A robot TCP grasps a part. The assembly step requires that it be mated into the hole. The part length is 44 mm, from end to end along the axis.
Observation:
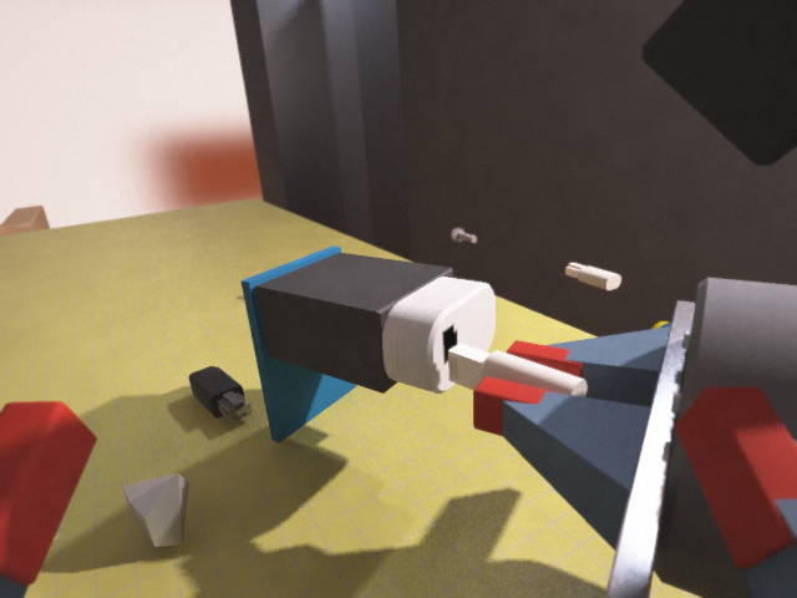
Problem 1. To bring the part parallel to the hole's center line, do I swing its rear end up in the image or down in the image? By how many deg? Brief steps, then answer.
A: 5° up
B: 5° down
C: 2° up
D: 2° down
Leading end at x=454, y=361
10 mm back along its center line: x=478, y=370
If it were straight, that would be at x=480, y=368
The difference has a component of 2.7 px down in the image
At about 3.05 px/mm, that's 2.7 / 3.05 = 0.9 mm
Its rear end leans asin(0.9 / 10) = 5° that way, so its leading end points up in the image
Answer: A
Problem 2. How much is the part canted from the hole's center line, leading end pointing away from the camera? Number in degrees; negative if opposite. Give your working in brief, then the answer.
If it were straight, the part would be seen about 64° from end-on
It's seen about 56° from end-on
Its rear end leans 64 - 56 = 8° toward the camera, so its leading end points away from the camera
Answer: 8
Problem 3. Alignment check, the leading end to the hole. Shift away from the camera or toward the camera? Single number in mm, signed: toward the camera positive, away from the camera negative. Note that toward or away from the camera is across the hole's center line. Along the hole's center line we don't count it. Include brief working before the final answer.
Leading end at x=454, y=361, hole at x=448, y=344
Gap along the axis ≈ 5.3 mm
Pushed straight in, it lands at x=440, y=358
Its miss has a component of 4.7 px toward the camera
Scale that way ≈ 1.31 px/mm
Offset = 4.7 / 1.31 = 3.6 mm
Answer: -3.6
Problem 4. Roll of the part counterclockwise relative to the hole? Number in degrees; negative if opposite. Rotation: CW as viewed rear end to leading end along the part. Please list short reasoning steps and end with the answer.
Across its leading end, its midline runs from x=453, y=346 to x=454, y=376
Matched to the hole, that would run from x=453, y=346 to x=454, y=376
So it's rolled about 0°
Answer: 0
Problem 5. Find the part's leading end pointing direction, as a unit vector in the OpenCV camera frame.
[-0.71, -0.21, 0.67]
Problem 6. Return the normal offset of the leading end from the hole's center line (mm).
6.5
